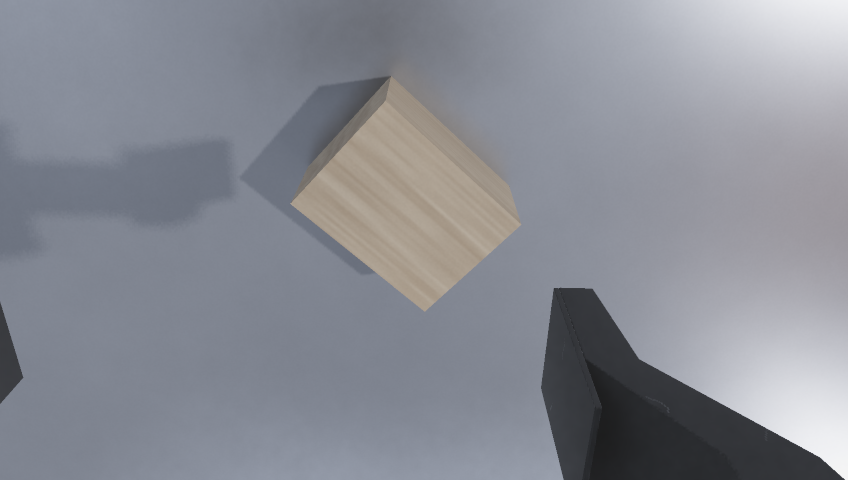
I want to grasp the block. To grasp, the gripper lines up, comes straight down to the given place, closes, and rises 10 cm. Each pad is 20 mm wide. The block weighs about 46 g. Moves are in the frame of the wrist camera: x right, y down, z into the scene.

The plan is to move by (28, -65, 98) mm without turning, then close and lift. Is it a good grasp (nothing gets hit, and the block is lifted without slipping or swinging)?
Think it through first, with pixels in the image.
Open fingertips: (296, 77) and (577, 83)
Their height above the table: 8 mm
Way in: clear.
The fingers overlap it by 25 mm from their tips.
They meet a corner or a slope.
That's too steep for friction to hold.
Answer: No
